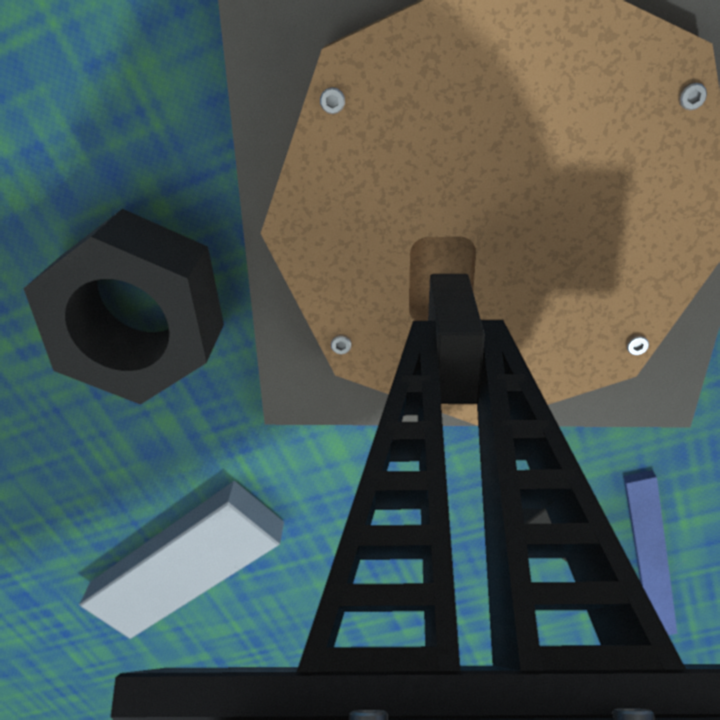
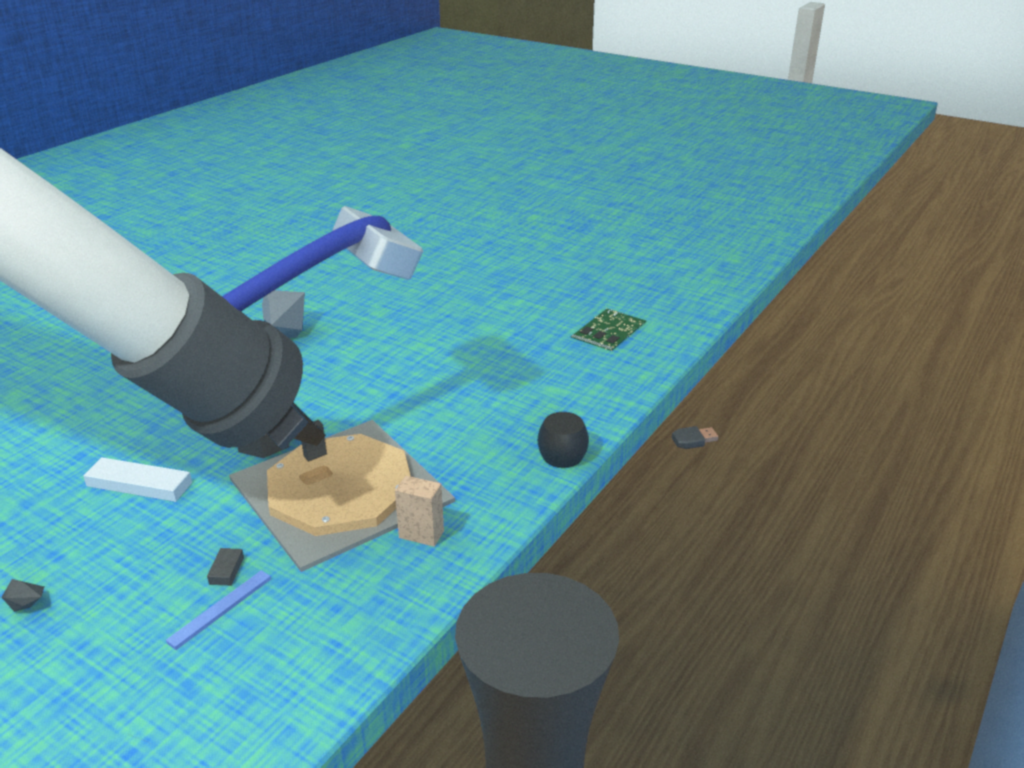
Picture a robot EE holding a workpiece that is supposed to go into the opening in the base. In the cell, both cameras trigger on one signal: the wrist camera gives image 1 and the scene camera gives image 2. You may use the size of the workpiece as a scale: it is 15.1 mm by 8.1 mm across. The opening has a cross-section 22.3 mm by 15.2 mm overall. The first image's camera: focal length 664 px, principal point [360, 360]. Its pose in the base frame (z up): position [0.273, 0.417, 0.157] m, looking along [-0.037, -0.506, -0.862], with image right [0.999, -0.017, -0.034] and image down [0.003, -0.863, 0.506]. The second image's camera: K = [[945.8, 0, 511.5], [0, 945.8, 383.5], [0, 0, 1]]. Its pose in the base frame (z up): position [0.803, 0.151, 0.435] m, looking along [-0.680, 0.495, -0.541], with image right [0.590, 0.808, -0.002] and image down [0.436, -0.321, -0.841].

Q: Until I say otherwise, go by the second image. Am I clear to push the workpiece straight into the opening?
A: Yes. It's lined up and straight, so slide it straight in.
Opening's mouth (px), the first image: [441, 281]
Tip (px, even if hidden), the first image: [447, 305]
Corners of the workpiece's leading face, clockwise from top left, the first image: [431, 274], [466, 274], [462, 335], [429, 335]
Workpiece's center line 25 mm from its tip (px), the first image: [458, 365]
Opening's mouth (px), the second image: [316, 475]
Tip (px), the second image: [315, 455]
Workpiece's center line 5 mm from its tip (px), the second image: [314, 450]
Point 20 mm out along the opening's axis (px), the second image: [312, 452]
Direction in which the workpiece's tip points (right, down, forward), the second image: [0.00, 0.84, 0.54]
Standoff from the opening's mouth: 0.0165 m
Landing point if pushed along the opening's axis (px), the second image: [318, 474]
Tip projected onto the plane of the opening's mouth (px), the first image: [441, 275]
